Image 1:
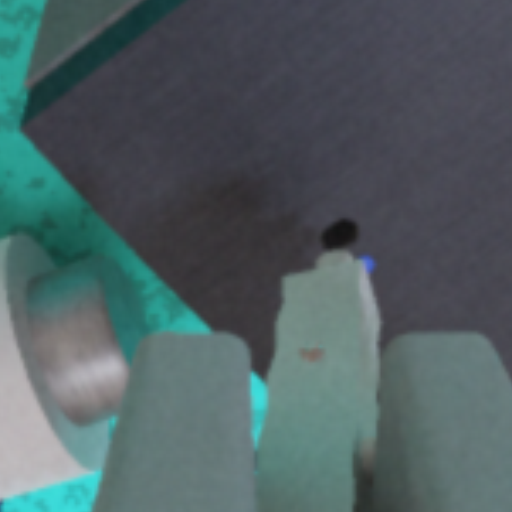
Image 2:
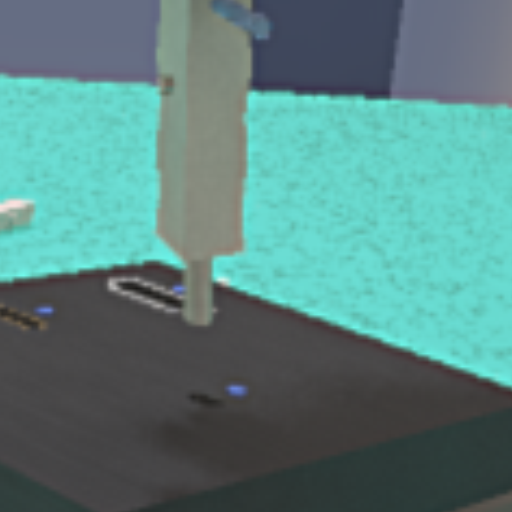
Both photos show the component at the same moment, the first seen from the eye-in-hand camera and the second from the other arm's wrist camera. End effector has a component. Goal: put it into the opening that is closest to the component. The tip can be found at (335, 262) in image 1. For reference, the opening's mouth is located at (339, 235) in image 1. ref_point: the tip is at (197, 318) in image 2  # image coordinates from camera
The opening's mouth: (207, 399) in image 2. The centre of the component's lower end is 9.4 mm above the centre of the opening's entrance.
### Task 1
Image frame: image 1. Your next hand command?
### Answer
Tilt the component's tail end 7° right and 8° to the far side, pivoting on its tip. Turn it 22° counterclockwise, as seen from its tail end. Shift the component 1.1 mm right and 2.6 mm to the far side. Then guide it straight in.

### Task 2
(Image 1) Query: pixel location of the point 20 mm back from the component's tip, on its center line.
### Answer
(327, 358)

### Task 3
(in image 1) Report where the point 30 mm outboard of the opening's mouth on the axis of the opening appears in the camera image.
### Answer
(381, 402)

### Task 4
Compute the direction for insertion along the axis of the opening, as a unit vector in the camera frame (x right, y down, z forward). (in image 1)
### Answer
[-0.09, -0.32, 0.94]

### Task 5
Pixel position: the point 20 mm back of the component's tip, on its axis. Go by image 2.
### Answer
(201, 136)

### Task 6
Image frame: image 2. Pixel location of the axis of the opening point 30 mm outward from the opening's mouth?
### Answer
(239, 122)

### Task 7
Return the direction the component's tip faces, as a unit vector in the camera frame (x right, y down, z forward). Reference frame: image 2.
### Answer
[-0.01, 0.90, 0.43]

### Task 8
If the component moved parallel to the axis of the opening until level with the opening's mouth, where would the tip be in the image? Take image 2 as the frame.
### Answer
(187, 403)

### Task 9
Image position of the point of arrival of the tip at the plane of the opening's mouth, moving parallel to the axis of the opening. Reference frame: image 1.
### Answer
(324, 217)
